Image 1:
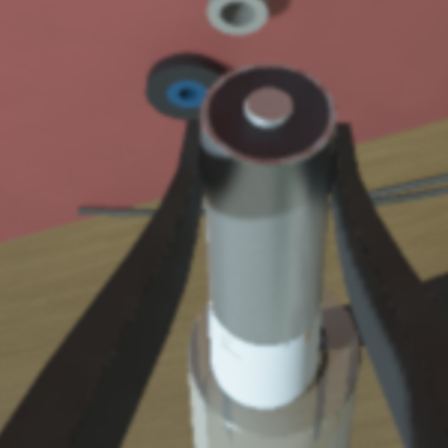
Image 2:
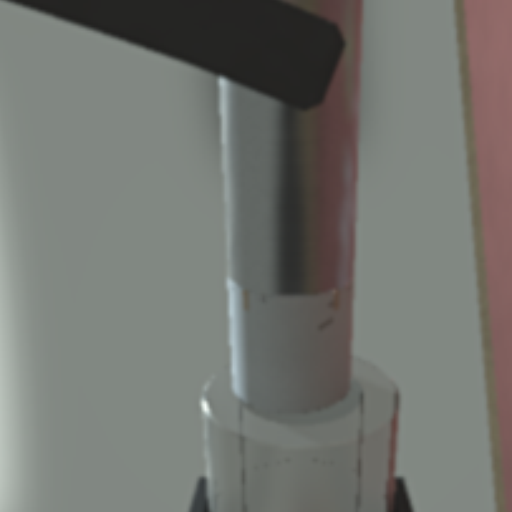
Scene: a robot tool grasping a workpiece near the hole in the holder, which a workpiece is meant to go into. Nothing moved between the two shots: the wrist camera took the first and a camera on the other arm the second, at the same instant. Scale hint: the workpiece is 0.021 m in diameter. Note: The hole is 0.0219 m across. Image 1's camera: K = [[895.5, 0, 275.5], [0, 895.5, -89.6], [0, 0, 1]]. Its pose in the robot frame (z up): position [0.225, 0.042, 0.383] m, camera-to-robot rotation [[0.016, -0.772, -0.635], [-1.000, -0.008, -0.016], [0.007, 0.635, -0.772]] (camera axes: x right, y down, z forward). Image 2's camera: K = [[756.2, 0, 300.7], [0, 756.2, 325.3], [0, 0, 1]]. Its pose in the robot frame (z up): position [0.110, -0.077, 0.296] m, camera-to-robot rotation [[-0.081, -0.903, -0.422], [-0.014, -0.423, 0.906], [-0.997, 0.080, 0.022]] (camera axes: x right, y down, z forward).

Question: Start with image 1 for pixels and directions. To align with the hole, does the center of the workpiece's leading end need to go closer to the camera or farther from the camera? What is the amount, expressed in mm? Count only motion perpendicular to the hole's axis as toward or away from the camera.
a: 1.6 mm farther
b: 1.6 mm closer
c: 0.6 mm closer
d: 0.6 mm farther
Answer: a

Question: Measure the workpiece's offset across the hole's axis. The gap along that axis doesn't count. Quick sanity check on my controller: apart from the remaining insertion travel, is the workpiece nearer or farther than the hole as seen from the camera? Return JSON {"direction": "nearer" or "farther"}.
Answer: {"direction": "nearer"}
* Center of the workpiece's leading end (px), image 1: [265, 354]
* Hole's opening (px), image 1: [274, 347]
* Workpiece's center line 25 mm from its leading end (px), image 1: [266, 280]
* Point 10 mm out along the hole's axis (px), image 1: [275, 319]
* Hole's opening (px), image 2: [301, 391]
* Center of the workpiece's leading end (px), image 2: [292, 384]
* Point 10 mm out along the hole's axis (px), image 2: [301, 340]
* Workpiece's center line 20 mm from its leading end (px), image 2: [291, 280]
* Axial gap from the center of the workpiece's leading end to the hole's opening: 0.3 mm
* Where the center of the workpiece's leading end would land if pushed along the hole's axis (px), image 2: [292, 386]
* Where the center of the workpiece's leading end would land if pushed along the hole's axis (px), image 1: [265, 355]
